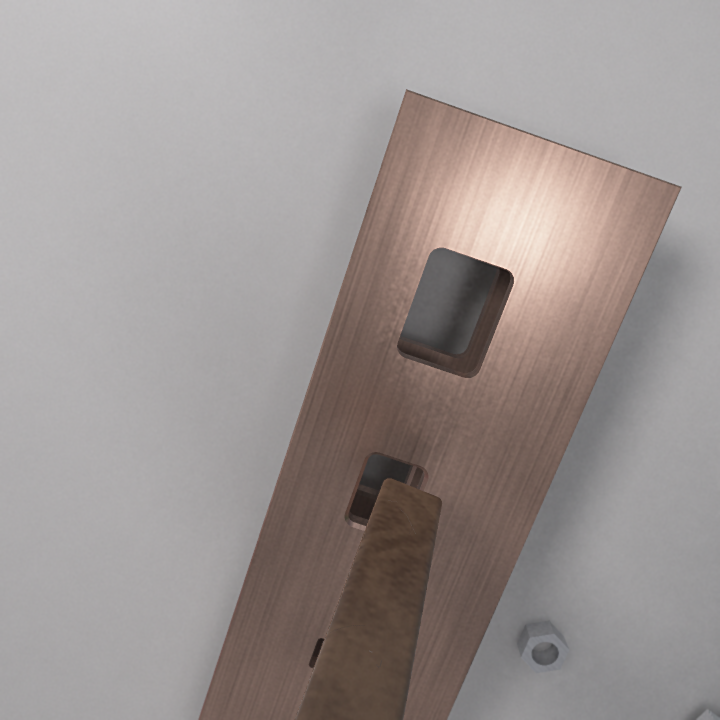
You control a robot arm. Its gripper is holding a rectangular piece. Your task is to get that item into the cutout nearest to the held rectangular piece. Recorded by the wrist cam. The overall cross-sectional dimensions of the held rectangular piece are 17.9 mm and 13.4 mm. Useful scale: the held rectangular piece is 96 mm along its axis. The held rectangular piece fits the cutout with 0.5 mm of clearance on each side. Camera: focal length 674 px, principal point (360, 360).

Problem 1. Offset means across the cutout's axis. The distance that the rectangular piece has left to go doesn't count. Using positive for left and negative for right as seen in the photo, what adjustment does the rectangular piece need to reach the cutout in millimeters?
+3.4 mm
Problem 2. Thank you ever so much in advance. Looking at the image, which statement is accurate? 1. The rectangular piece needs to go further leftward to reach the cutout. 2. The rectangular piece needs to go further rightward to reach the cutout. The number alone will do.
1
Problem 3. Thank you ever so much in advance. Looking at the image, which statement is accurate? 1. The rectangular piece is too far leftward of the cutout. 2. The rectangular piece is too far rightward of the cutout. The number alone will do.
2
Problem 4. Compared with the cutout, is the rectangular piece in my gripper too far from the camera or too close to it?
It's too close to the camera.
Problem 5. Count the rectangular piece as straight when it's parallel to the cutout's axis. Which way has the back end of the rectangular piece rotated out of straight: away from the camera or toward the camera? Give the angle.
Away from the camera, 2.9°
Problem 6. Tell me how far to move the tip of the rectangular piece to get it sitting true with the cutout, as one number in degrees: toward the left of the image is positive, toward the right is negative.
9.9°
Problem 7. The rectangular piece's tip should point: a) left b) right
a
